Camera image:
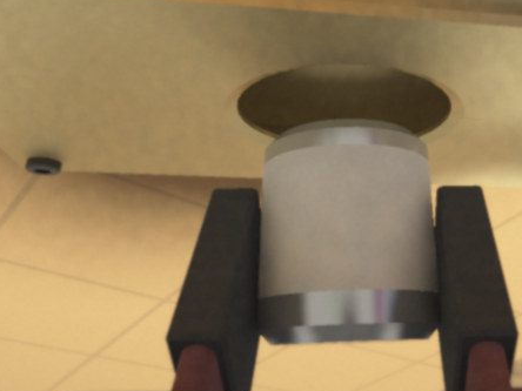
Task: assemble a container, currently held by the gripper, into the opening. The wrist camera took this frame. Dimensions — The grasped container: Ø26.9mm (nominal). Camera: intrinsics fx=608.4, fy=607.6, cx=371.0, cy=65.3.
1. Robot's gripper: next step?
It's lined up and straight, so slide it straight in.
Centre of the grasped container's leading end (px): (346, 142)
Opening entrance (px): (344, 117)
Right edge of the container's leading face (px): (414, 141)
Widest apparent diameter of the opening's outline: 214 px
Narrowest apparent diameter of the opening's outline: 83 px
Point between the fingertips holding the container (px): (349, 235)
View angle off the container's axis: 72 degrees
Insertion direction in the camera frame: [-0.01, -0.89, 0.46]
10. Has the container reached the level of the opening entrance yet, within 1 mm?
No
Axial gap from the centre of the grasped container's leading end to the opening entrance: 3.7 mm
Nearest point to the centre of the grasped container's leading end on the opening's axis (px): (344, 139)
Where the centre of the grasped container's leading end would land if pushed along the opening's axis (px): (346, 121)
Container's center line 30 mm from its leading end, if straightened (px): (345, 339)
